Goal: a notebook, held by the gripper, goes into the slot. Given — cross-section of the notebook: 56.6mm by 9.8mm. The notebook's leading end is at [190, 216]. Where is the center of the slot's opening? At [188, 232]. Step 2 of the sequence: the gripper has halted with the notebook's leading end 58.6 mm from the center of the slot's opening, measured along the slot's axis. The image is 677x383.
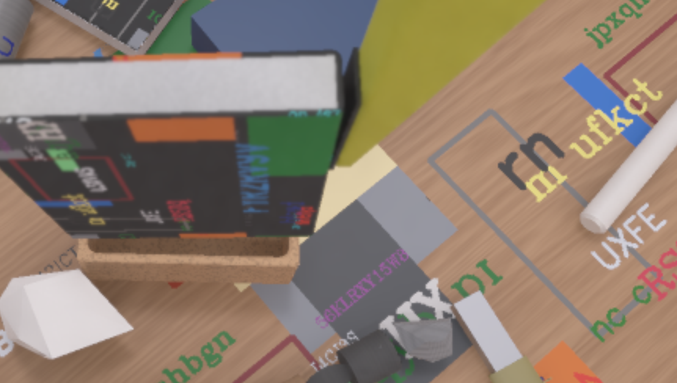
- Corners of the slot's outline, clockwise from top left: [89, 208], [289, 212], [289, 256], [86, 252]
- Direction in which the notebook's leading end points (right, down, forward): [0.10, 0.28, 0.95]
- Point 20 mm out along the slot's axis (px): [187, 213]
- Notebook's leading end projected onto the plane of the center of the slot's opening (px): [192, 272]
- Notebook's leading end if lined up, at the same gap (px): [184, 167]
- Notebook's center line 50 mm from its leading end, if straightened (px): [186, 138]

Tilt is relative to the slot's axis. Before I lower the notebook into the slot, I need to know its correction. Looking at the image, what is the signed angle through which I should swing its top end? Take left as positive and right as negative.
-4.1°

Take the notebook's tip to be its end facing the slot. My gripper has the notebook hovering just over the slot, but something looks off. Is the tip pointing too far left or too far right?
Too far right.

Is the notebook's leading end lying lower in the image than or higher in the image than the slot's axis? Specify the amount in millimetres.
Lower, 12.1 mm

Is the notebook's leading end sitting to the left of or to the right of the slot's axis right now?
Right

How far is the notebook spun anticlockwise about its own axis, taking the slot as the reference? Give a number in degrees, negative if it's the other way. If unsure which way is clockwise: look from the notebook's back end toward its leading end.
+0.8

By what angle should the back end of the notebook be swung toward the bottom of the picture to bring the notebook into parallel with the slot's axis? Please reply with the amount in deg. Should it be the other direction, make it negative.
-2.9

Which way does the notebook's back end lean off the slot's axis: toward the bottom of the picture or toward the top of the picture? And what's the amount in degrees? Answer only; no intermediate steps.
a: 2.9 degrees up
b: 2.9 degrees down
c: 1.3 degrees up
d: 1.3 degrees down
b
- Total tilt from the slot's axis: 5.1 degrees
